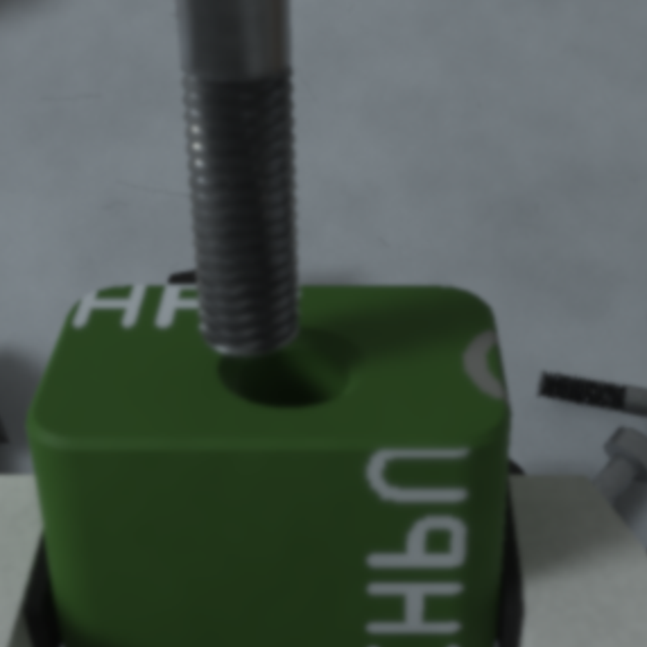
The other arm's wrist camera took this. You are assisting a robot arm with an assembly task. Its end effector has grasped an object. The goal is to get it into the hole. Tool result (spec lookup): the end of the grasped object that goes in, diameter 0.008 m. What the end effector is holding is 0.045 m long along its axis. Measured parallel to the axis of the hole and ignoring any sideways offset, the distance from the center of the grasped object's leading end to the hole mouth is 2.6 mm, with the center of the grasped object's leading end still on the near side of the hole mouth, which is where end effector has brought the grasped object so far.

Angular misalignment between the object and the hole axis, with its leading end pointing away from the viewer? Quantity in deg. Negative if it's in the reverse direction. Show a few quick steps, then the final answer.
Leading end at [250, 332]
20 mm back along its center line: [238, 94]
If it were straight, that would be at [237, 92]
The difference has a component of 2.4 px toward the viewer
At about 5.03 px/mm, that's 2.4 / 5.03 = 0.5 mm
Its tail end leans asin(0.5 / 20) = 1° that way, so its leading end points away from the viewer
Answer: 1
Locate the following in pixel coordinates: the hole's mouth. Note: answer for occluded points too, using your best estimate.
[292, 365]
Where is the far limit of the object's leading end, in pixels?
[250, 306]
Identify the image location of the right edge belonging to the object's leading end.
[298, 329]
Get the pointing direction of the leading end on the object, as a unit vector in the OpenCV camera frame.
[0.00, 0.85, 0.52]
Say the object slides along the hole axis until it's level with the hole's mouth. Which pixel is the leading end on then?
[252, 359]
